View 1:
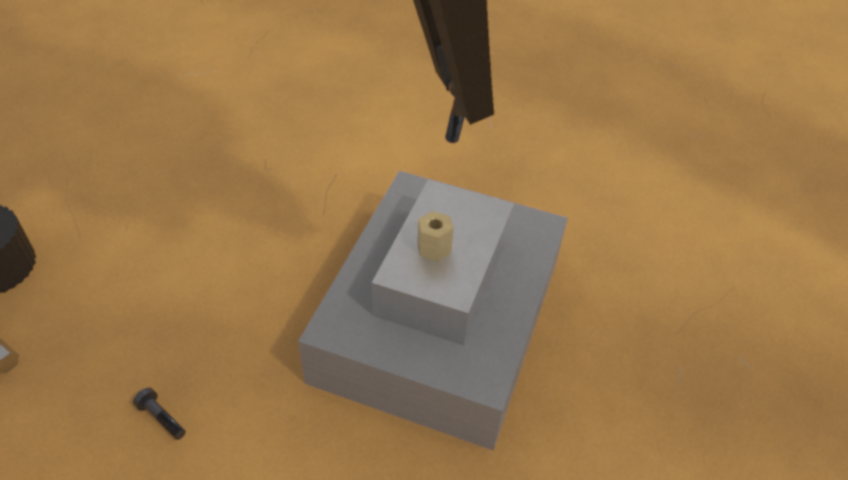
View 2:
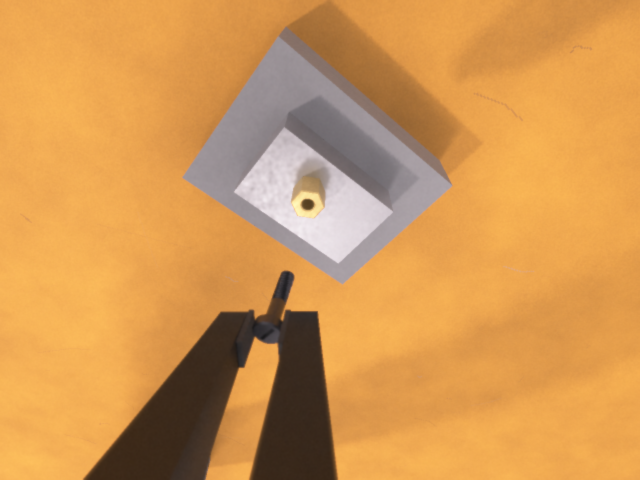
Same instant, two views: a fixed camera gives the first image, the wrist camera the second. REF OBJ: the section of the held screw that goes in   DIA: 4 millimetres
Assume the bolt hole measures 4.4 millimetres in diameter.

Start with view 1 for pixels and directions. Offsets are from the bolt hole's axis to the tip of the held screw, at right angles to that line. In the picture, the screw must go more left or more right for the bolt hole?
More left

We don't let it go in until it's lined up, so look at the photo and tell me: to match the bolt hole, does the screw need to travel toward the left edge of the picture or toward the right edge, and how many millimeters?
Toward the left edge, 3 mm

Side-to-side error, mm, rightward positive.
3 mm

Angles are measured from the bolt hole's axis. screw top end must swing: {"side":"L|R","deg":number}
{"side":"L","deg":6}

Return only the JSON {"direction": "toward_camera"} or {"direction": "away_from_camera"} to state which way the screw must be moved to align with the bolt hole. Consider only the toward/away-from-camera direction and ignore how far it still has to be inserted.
{"direction": "away_from_camera"}

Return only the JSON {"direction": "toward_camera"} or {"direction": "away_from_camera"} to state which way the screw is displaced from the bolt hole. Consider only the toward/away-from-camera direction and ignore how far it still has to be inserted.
{"direction": "toward_camera"}

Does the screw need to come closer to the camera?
No.

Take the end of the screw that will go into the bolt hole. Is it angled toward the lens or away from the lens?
Away from the lens

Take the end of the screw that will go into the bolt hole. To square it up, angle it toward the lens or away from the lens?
Toward the lens
